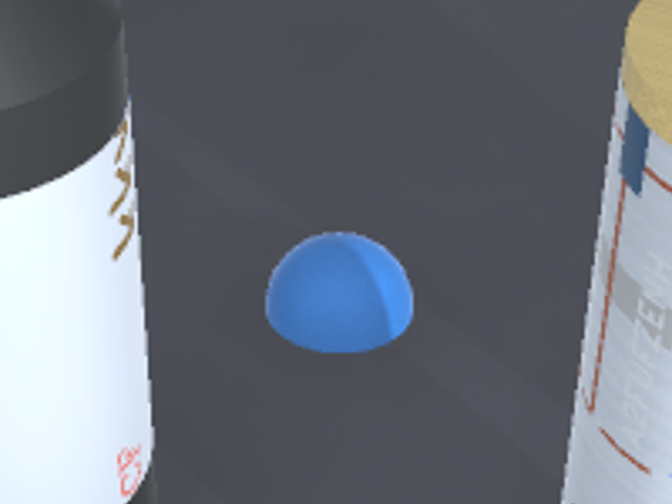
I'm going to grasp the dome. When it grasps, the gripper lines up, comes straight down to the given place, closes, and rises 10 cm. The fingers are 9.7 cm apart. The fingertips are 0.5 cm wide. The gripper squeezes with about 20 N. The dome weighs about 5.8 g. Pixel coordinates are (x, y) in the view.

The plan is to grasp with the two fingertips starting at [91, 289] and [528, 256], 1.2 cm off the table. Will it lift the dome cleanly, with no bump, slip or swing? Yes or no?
No
